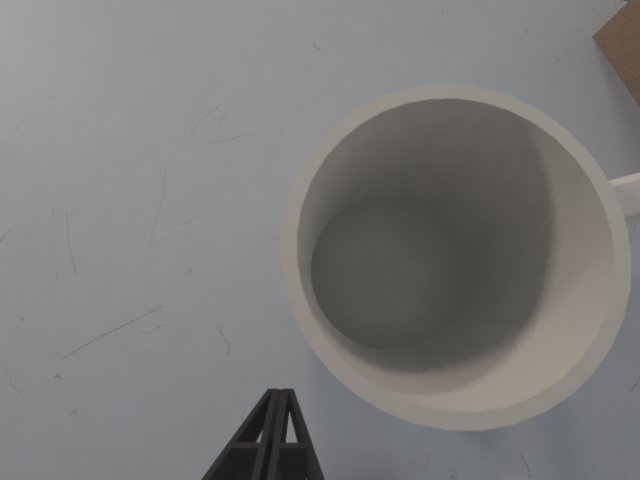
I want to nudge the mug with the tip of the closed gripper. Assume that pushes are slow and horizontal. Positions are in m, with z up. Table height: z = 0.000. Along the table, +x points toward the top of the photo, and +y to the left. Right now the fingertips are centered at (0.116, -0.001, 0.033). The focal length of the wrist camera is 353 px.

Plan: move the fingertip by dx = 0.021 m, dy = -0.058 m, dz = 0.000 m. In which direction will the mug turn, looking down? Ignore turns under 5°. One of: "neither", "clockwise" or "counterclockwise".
counterclockwise

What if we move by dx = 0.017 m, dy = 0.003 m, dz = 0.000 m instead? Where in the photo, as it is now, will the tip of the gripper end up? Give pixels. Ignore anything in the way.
(274, 346)
